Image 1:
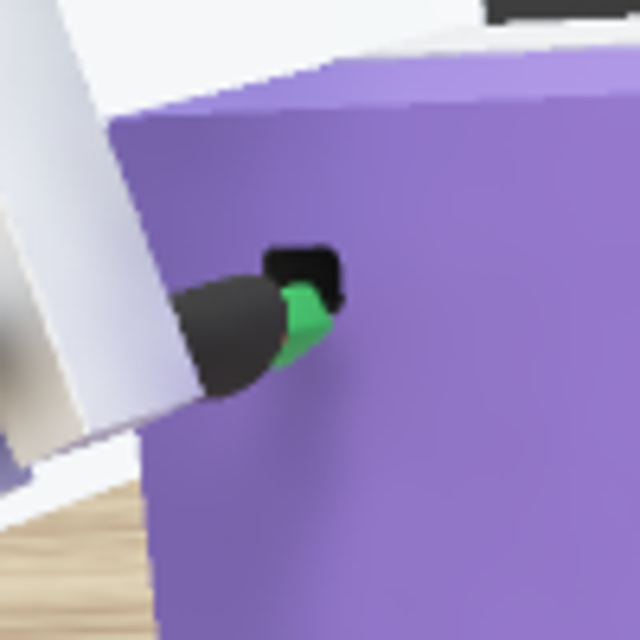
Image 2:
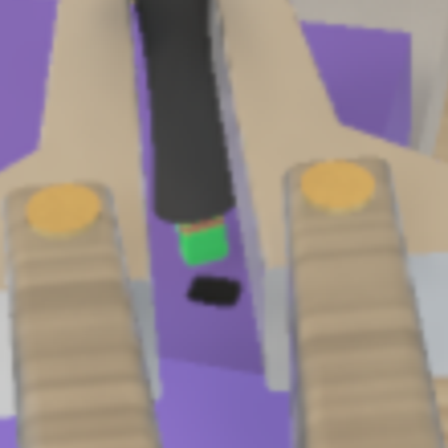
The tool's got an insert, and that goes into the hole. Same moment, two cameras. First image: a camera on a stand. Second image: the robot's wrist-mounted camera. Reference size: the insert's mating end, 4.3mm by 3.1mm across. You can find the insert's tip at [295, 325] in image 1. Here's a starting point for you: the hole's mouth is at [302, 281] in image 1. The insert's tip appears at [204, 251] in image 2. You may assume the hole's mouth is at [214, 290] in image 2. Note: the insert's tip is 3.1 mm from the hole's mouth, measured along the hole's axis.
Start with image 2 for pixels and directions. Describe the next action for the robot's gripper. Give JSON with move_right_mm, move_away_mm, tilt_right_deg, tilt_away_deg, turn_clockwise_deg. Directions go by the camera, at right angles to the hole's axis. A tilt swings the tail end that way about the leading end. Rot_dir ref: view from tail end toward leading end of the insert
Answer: {"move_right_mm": 0.7, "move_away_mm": -2.2, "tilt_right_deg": 2, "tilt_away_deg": 3, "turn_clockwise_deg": 30}
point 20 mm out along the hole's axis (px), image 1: [89, 341]
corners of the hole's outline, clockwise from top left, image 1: [261, 249], [336, 246], [343, 314], [268, 317]
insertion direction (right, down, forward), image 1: [0.48, -0.05, 0.88]
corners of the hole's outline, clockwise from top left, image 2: [195, 273], [243, 281], [234, 308], [185, 300]
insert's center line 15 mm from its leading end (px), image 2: [189, 134]
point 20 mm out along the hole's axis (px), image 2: [202, 125]
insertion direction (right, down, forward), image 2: [0.07, 0.87, 0.49]
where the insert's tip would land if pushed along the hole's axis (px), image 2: [206, 275]
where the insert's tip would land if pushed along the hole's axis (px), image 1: [327, 316]
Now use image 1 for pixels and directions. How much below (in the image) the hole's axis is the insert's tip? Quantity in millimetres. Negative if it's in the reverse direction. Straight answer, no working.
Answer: 2
